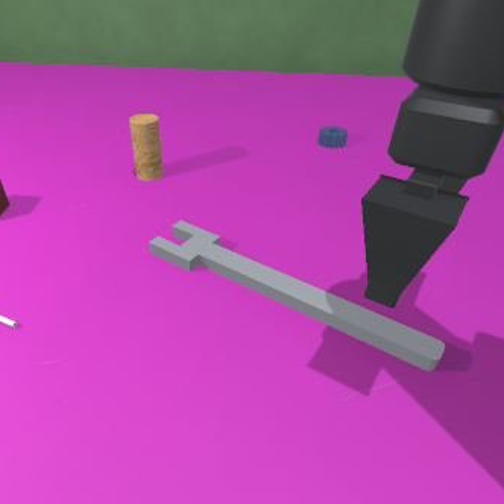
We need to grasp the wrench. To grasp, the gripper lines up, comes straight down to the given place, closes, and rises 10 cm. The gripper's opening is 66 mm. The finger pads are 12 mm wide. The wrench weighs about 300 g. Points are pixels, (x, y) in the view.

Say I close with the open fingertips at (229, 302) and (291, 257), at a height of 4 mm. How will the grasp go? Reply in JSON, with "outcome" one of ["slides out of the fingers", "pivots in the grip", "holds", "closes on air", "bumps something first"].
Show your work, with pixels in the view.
Way in: clear.
The fingers overlap it by 6 mm from their tips.
Width at the pads: 18 mm
Once gripped, the pads press on it head-on.
Weight: about 300 g
Center of mass: (267, 281), 6 mm horizontally from the middle of where it's gripped
The pads can hold that.
Answer: {"outcome": "holds"}
